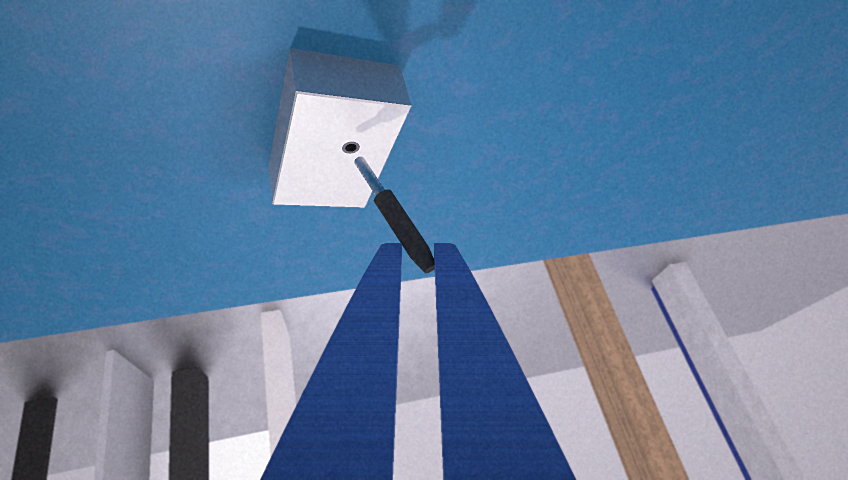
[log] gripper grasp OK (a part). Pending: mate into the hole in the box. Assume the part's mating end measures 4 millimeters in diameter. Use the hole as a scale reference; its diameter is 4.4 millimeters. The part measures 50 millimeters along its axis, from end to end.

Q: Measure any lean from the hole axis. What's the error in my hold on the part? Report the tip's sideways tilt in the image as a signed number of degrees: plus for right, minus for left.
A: -19°
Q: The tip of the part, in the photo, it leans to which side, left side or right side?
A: left
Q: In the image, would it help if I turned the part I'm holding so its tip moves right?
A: Yes
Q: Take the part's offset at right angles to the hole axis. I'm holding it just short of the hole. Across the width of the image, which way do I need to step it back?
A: To the left.
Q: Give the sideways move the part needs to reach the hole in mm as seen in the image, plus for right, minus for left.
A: -1.8 mm
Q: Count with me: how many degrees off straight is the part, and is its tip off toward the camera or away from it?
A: 4 degrees, toward the camera.
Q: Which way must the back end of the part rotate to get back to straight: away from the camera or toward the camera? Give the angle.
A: Toward the camera, 4°
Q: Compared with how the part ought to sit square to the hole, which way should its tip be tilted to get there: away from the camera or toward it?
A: Away from the camera
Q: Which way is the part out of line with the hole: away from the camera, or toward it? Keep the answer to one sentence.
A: It is out of line toward the camera.
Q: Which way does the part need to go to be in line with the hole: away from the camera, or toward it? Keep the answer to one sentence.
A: It needs to go away from the camera.
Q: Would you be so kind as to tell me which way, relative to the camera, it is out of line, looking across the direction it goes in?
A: Toward the camera
